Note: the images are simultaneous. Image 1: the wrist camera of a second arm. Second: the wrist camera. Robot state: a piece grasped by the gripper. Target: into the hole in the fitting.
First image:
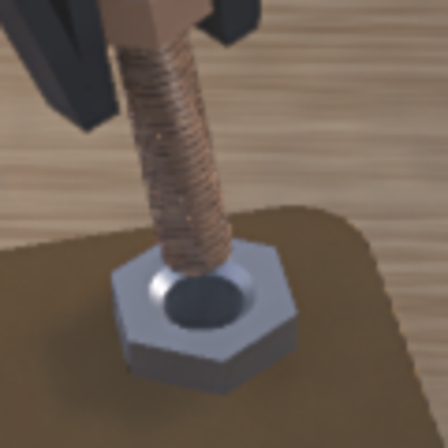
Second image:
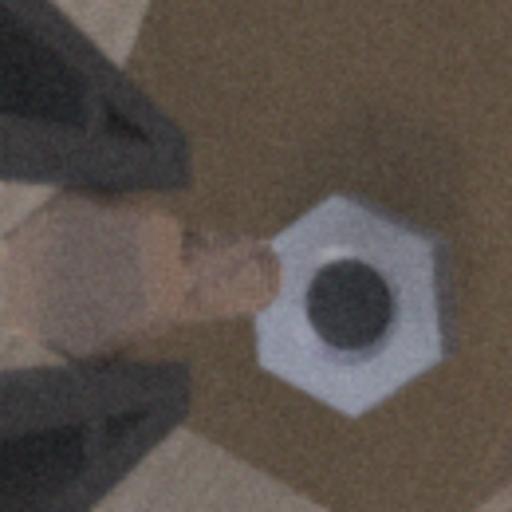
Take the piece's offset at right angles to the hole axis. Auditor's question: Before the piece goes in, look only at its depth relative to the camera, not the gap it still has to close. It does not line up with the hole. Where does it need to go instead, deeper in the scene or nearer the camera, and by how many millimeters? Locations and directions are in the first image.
Deeper in the scene, 6.4 mm
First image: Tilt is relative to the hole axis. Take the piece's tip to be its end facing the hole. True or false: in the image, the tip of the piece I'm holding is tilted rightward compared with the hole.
True
